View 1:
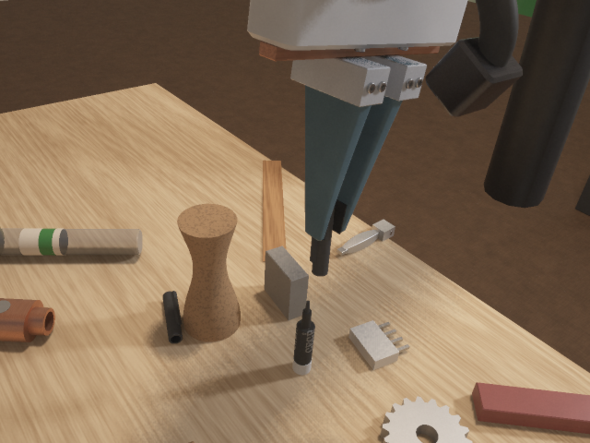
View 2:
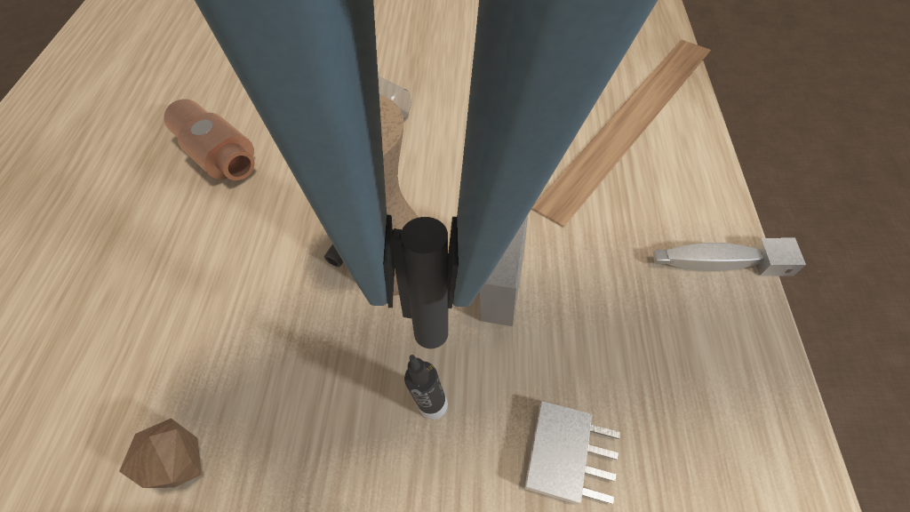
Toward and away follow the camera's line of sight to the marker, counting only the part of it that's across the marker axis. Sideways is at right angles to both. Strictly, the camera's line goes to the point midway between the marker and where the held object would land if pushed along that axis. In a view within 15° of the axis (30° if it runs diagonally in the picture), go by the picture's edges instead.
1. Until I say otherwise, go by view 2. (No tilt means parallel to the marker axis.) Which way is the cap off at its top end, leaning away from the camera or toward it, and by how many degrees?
Away from the camera, 3°

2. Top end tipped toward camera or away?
away

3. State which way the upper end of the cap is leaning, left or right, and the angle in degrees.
Right, 6 degrees

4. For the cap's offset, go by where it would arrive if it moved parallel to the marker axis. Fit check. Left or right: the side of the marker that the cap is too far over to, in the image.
Right
